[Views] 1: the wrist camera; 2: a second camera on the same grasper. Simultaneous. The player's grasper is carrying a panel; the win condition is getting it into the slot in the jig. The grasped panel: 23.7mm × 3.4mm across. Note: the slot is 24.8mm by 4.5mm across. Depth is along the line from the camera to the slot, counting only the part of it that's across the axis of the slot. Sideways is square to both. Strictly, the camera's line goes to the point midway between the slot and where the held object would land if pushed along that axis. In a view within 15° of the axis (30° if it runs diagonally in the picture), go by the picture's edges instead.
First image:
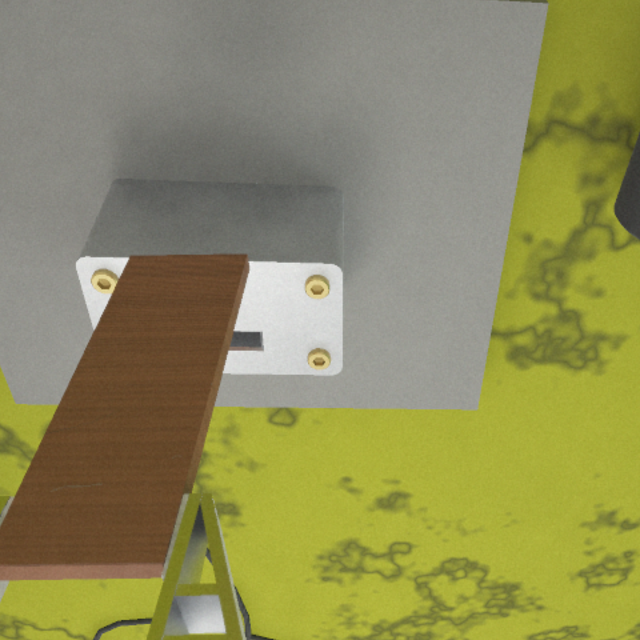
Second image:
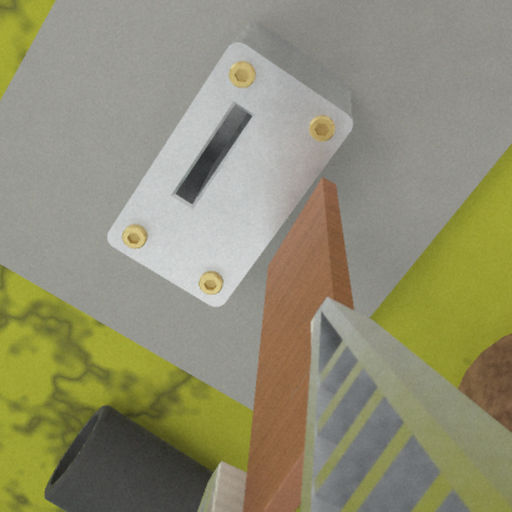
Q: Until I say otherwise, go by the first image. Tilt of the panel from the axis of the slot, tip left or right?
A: Right

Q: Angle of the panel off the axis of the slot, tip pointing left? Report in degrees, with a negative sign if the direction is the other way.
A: -2.9

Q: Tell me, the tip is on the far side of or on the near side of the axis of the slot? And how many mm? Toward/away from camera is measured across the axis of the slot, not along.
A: 23 mm to the near side

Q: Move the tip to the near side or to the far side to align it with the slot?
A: Far side

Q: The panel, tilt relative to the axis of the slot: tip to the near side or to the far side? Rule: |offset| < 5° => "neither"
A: neither

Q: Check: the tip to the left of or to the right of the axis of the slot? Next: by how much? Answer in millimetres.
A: 7 mm left

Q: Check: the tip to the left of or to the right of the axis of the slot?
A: Left

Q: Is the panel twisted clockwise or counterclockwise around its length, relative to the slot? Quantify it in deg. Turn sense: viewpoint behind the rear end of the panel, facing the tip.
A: 4.4° counterclockwise
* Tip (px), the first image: [190, 261]
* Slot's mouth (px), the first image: [205, 340]
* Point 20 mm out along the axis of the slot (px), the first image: [193, 398]
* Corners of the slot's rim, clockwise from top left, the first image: [148, 331], [259, 333], [261, 348], [152, 346]
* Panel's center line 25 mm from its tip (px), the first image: [164, 334]
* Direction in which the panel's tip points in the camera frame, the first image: [-0.01, -0.70, 0.71]
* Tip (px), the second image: [301, 225]
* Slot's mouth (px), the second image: [212, 156]
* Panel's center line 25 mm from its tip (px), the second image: [301, 275]
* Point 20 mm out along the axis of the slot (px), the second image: [195, 188]
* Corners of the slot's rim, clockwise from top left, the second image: [234, 105], [252, 116], [191, 205], [174, 195]
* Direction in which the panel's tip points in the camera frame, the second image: [-0.03, -0.30, 0.95]
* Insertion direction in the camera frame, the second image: [0.02, -0.32, 0.95]
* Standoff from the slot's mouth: 5 mm
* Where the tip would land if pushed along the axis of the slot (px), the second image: [302, 217]
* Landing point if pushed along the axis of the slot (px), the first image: [194, 248]
